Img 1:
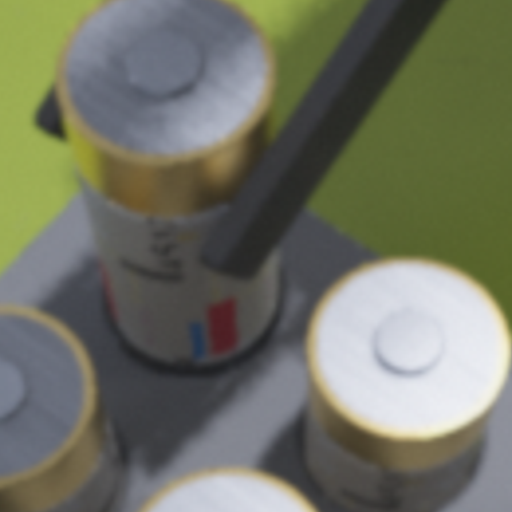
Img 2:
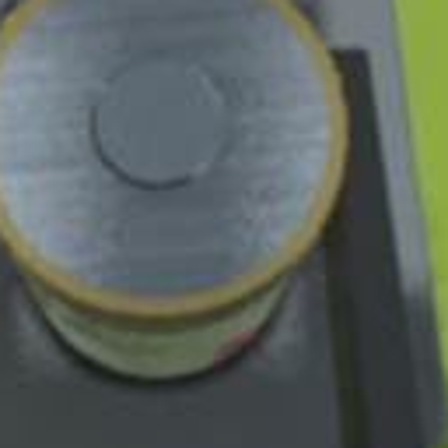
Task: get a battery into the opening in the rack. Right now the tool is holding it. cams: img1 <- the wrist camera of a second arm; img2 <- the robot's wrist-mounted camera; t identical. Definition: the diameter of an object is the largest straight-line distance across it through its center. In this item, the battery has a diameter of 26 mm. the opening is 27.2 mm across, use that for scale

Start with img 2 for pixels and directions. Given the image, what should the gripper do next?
It's lined up and straight, so slide it straight in.
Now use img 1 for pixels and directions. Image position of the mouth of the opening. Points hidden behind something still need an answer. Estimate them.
(195, 297)
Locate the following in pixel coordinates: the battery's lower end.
(193, 289)
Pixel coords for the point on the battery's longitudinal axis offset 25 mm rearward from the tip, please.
(181, 194)
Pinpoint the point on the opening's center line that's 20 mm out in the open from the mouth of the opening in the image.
(185, 225)
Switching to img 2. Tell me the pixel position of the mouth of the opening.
(156, 246)
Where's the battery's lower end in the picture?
(157, 242)
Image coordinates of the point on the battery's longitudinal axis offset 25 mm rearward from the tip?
(157, 194)
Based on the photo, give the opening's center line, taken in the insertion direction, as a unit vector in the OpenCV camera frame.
[-0.01, 0.28, 0.96]
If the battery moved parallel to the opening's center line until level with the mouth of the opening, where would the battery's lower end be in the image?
(157, 246)
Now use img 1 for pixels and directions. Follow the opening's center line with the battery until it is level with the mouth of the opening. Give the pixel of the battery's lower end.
(194, 297)
